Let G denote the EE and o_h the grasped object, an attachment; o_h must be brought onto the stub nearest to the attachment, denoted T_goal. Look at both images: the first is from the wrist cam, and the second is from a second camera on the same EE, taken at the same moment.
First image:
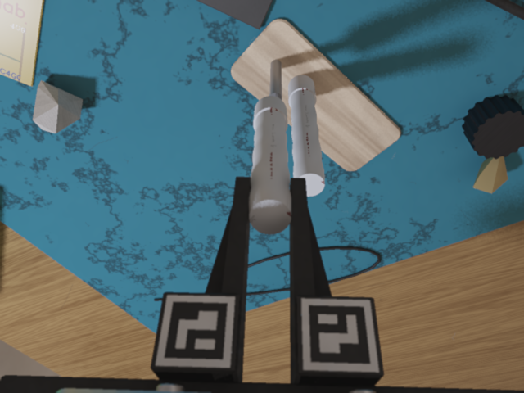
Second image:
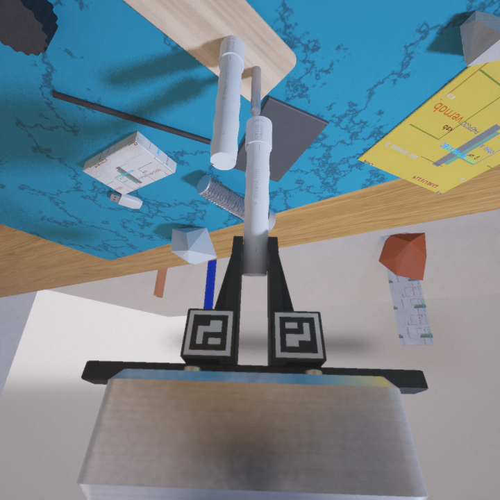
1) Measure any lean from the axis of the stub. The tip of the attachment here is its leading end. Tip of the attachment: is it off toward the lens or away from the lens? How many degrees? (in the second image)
Toward the lens, 10°

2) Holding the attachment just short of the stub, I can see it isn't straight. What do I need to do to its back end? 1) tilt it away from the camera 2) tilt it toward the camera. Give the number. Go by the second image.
2

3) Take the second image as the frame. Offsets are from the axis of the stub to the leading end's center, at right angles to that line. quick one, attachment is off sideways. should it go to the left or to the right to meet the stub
to the left

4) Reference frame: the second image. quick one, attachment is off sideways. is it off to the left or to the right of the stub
to the right
